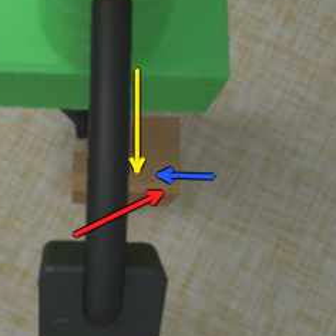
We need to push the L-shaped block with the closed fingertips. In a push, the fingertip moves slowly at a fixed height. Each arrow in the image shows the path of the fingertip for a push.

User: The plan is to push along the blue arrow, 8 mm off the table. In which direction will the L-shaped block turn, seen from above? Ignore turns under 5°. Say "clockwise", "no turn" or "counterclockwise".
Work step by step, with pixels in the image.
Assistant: The push goes from (212, 176) to (159, 175).
In the image, it goes mostly left.
The center of mass is at (132, 170).
The push's line passes through the center of mass.
Pushing left, through the center of mass, slides it with almost no turn.
Answer: no turn
